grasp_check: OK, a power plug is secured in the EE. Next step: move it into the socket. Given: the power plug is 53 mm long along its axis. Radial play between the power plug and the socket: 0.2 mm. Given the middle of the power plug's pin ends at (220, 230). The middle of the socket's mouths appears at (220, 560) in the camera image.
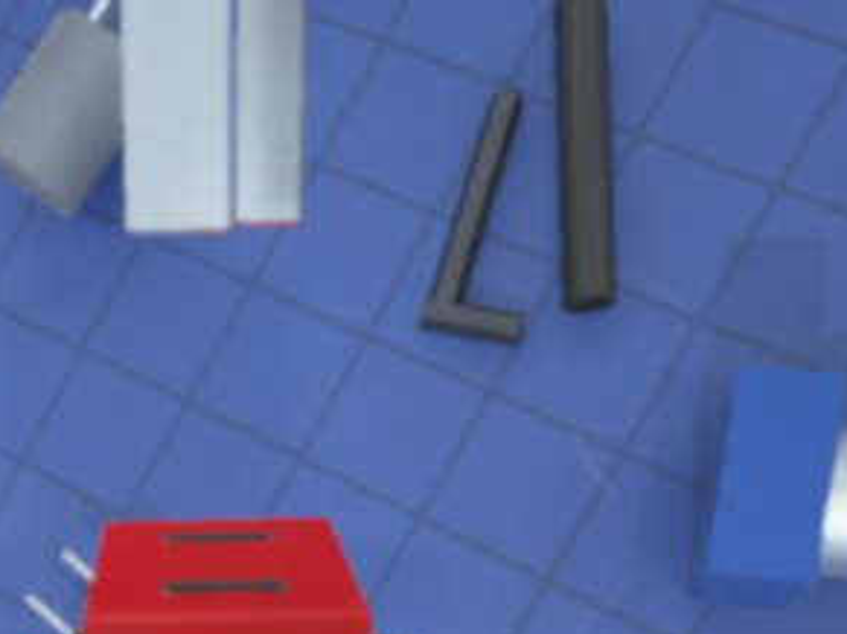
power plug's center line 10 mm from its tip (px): (221, 53)
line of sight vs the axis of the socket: 75.5°
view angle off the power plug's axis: 88.1°
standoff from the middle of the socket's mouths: 20 mm
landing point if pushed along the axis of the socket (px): (221, 551)
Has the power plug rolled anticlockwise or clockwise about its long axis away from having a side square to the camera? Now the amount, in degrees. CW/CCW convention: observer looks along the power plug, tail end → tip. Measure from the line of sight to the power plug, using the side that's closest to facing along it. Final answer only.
clockwise, 21.1°
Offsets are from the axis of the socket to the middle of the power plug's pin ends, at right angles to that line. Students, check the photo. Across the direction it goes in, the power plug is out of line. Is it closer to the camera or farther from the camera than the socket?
Farther
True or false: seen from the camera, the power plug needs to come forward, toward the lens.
True
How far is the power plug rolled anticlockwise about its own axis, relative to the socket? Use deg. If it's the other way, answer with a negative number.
-22.6
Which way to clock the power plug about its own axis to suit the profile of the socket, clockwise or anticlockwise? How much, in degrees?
anticlockwise, 22.6°
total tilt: 0.3°
